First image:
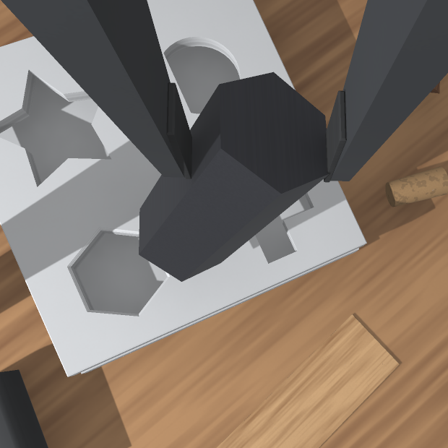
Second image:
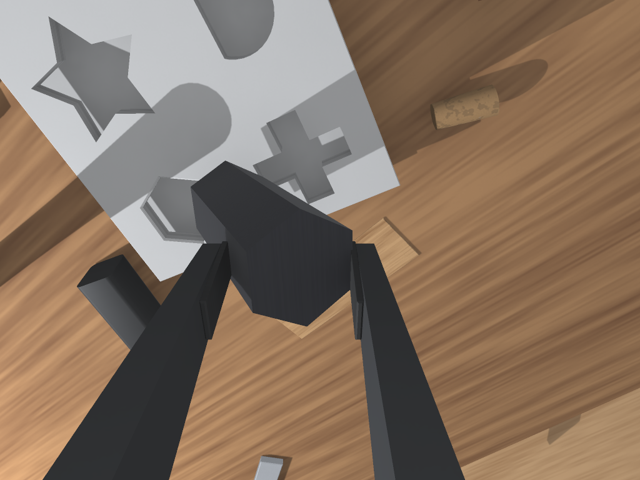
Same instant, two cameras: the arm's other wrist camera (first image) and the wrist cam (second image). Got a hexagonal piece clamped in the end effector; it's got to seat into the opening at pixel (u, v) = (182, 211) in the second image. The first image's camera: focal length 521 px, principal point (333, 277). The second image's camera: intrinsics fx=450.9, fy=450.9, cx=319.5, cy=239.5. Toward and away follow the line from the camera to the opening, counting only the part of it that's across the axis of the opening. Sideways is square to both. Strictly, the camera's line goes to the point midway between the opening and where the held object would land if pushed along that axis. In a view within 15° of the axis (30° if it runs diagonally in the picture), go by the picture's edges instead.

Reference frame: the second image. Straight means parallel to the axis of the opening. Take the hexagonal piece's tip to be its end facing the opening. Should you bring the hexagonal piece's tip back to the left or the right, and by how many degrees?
The right, 16°

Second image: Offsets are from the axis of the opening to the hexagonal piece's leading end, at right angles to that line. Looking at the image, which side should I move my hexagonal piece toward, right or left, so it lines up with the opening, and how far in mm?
Left, 18.6 mm

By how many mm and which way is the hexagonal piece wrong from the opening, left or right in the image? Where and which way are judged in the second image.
18.6 mm right

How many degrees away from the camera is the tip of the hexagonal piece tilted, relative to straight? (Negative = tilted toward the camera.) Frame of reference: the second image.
21°

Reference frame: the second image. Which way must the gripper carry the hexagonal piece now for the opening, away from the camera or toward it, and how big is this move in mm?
Away from the camera, 24.1 mm.

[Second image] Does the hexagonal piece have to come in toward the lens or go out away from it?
out

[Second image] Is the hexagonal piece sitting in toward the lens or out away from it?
in
